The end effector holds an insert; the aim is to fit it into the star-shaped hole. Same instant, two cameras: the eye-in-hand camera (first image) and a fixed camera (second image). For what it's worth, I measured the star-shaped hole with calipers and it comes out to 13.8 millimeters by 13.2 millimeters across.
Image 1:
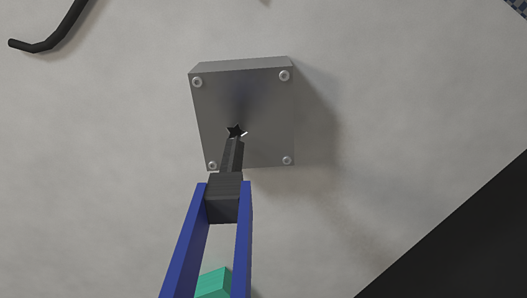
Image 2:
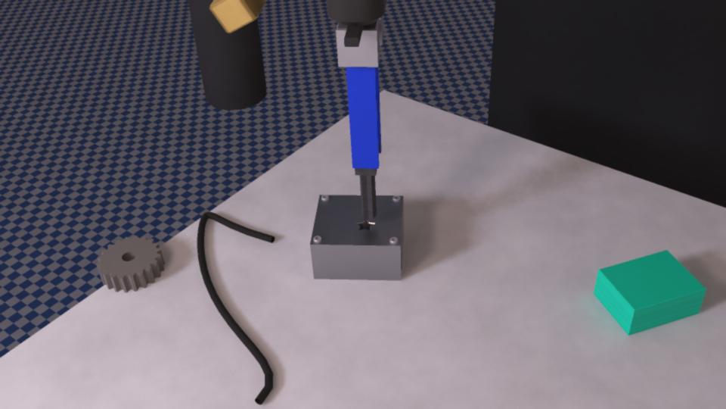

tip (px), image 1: (235, 142)
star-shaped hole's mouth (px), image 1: (235, 133)
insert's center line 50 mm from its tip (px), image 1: (227, 187)
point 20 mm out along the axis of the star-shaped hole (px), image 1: (233, 146)
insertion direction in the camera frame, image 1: [-0.02, -0.47, 0.88]
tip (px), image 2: (369, 217)
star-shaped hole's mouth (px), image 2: (365, 225)
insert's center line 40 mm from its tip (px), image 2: (367, 177)
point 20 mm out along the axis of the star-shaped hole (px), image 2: (364, 206)
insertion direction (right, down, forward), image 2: [0.04, 0.79, 0.61]
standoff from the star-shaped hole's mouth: 9 mm
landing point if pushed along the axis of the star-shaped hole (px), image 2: (369, 225)
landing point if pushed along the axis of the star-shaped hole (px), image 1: (236, 137)
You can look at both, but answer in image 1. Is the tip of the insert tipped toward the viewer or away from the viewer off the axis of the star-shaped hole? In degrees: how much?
0 degrees
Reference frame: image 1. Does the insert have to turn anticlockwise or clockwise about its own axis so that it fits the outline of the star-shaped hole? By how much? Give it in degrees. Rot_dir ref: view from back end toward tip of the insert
anticlockwise, 2 degrees
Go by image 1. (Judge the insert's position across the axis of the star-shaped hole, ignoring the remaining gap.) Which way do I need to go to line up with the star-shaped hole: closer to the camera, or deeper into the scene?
Closer to the camera.
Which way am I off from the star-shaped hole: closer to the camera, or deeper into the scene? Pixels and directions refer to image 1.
Deeper into the scene.
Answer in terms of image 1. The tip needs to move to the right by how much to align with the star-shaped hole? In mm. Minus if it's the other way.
-1
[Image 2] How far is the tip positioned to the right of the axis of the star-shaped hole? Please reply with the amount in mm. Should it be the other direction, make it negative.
3
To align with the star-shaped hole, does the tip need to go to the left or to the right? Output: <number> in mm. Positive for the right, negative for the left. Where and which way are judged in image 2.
-3
